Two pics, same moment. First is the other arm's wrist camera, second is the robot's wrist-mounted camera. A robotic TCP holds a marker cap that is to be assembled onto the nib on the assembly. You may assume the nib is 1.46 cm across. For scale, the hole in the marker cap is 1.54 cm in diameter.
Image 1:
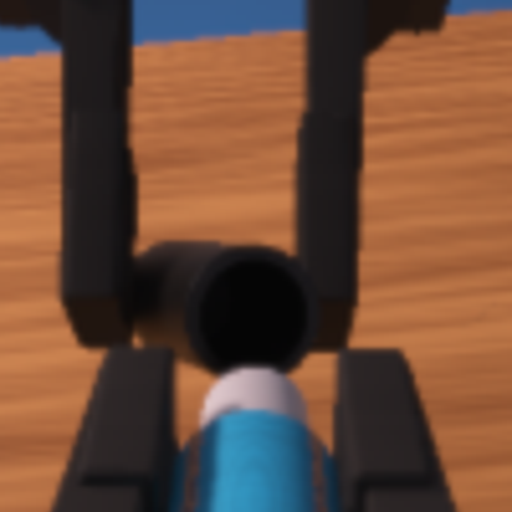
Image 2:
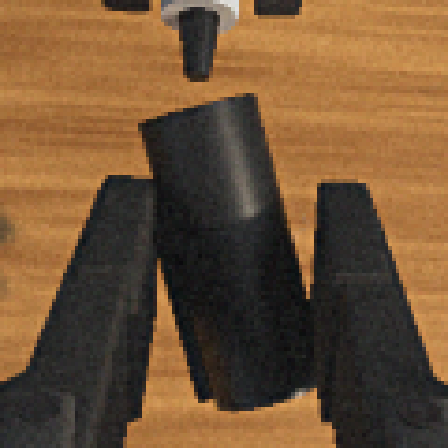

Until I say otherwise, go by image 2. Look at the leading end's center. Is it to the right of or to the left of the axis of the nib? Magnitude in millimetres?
0.0 mm
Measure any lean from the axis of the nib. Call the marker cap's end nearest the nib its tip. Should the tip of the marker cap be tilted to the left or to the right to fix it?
The tip should be tilted to the right.
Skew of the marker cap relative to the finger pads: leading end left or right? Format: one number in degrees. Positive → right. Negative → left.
-16
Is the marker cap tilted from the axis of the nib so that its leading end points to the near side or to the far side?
Near side
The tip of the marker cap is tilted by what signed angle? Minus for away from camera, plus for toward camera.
+19°
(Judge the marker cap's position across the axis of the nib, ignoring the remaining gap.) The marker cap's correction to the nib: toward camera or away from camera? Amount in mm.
Away from camera, 5.5 mm.
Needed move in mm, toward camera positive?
-5.5 mm
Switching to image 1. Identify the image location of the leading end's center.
[254, 315]
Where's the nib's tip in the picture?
[255, 377]
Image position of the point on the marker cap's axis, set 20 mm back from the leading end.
[217, 307]
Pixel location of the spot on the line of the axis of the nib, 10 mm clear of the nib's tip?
[256, 346]
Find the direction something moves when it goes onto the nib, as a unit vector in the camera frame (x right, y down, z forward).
[0.01, 0.49, -0.87]
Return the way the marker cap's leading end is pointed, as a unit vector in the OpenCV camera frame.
[0.29, 0.16, -0.94]
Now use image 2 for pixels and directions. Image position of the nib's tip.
[197, 77]
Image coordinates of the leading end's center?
[196, 108]
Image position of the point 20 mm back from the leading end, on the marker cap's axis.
[228, 229]
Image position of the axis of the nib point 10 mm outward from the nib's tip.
[195, 133]
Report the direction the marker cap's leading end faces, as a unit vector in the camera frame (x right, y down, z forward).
[-0.25, -0.96, -0.12]
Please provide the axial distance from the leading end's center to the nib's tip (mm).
7.7
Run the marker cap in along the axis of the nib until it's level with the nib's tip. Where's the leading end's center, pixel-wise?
[197, 63]
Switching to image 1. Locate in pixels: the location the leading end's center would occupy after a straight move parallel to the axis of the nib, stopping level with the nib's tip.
[253, 339]
